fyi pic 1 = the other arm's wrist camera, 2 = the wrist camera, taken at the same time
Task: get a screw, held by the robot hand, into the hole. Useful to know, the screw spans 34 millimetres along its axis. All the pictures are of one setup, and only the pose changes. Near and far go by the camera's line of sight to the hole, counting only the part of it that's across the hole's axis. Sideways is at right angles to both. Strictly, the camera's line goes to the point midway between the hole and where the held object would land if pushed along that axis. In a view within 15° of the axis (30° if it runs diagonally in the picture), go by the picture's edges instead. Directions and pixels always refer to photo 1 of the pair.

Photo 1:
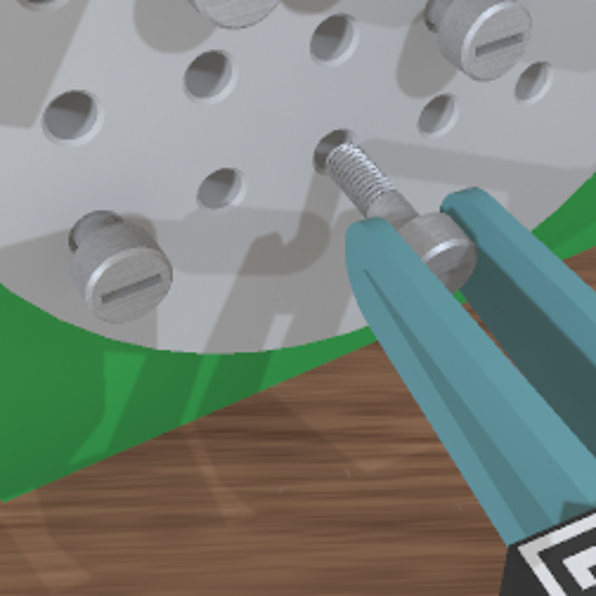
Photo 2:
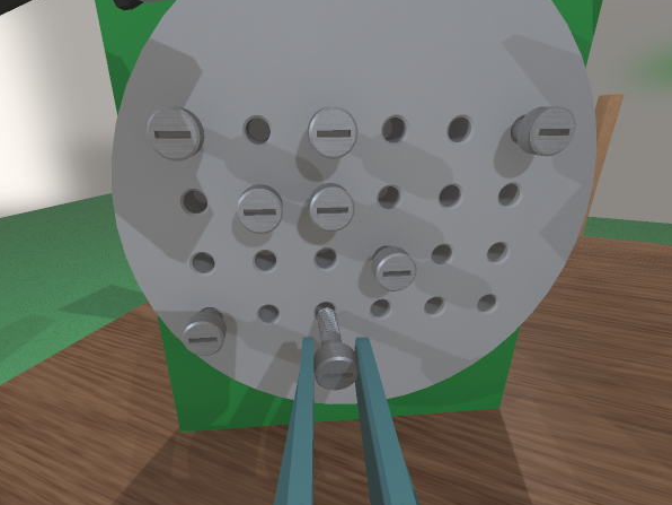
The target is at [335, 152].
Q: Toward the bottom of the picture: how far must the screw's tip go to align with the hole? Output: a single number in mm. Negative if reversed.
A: 0.1
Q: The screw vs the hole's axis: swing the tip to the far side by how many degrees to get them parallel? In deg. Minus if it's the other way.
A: 4
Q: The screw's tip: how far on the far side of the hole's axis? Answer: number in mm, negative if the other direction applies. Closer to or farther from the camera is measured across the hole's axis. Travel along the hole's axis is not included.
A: -0.1
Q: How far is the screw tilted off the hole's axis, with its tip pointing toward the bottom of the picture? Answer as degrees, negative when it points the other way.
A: -4
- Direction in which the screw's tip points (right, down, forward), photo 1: [-0.49, -0.63, 0.60]

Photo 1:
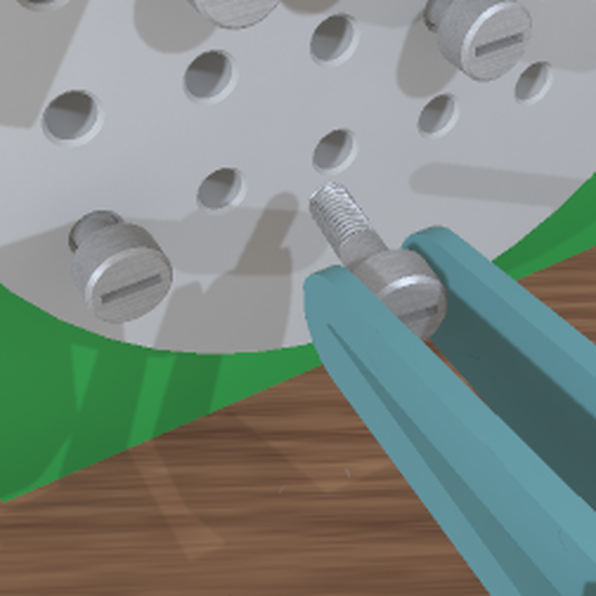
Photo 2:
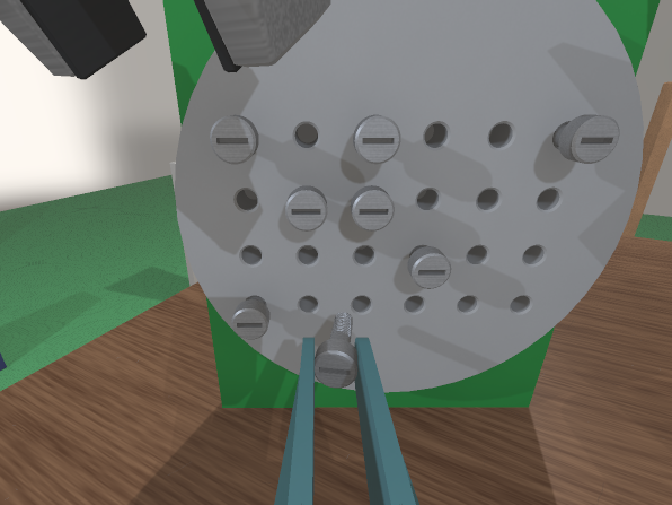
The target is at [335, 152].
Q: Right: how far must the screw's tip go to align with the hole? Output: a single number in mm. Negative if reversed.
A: 7.2
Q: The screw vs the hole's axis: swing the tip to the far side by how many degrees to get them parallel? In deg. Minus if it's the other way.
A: -7
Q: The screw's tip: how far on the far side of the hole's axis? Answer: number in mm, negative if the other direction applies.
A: -5.2
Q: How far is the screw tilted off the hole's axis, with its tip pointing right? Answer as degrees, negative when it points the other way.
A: 6
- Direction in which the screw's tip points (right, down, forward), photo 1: [-0.36, -0.57, 0.74]

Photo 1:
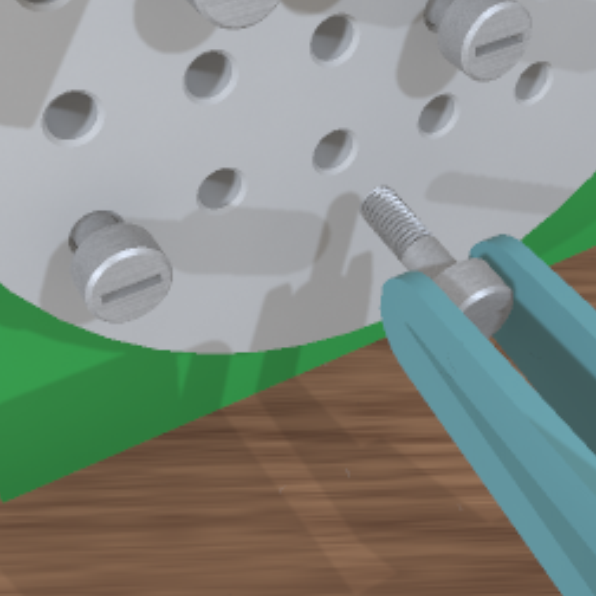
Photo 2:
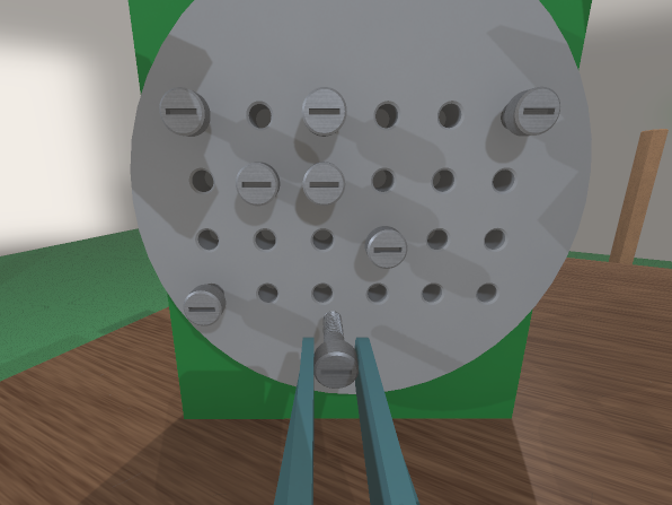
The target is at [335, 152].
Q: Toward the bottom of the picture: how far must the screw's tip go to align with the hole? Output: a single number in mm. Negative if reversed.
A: -1.2
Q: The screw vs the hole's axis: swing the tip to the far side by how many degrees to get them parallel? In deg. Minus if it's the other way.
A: 5
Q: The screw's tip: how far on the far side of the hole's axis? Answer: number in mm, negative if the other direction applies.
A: 8.5
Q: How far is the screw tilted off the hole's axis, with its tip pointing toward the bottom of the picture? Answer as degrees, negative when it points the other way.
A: -3
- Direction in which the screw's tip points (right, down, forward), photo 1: [-0.50, -0.63, 0.59]

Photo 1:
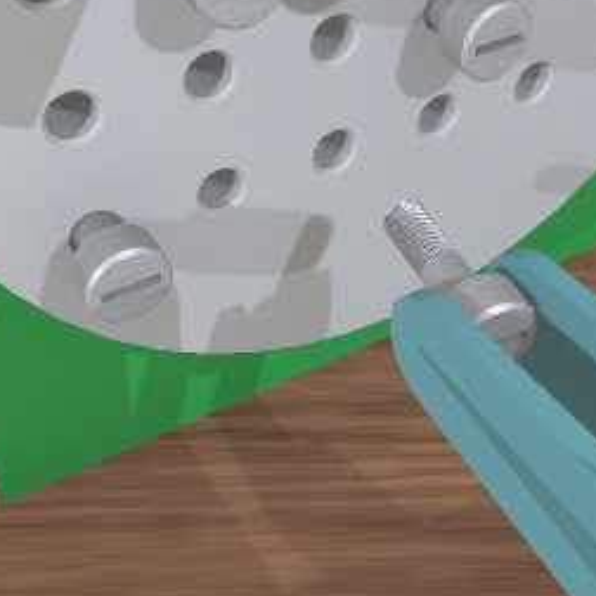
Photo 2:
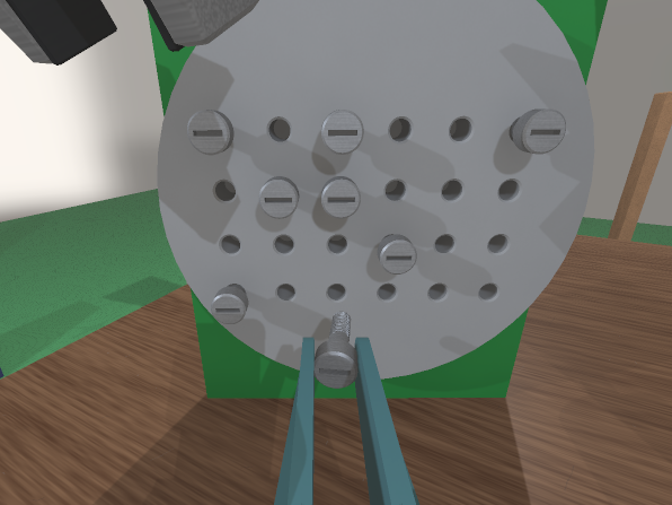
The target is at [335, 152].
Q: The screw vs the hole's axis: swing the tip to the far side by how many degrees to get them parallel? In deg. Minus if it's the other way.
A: -5
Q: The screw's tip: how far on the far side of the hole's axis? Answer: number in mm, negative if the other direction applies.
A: 1.5
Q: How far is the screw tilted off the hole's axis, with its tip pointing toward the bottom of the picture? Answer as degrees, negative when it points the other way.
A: -6
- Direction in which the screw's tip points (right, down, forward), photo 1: [-0.38, -0.60, 0.71]
